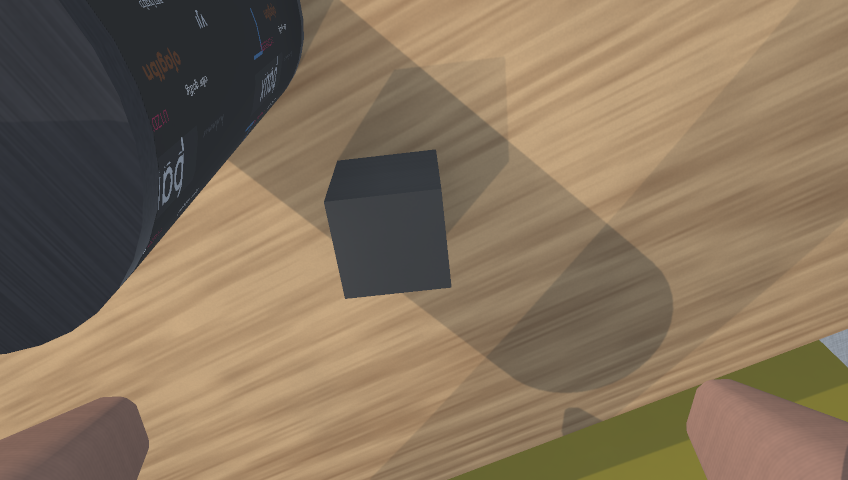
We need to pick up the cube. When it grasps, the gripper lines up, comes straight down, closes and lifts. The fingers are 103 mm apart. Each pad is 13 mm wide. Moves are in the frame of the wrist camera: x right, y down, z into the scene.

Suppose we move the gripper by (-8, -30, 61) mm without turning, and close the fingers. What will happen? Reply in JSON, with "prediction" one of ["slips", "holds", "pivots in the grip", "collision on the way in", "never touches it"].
{"prediction": "never touches it"}

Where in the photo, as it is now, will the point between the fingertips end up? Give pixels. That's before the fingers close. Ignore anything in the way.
(394, 248)

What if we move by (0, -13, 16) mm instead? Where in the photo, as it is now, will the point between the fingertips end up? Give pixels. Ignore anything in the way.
(419, 333)

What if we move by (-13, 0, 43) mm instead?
(373, 363)

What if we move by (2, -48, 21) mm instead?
(430, 174)

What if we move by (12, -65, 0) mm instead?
(481, 69)

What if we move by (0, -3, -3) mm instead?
(419, 404)

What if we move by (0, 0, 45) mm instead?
(420, 361)
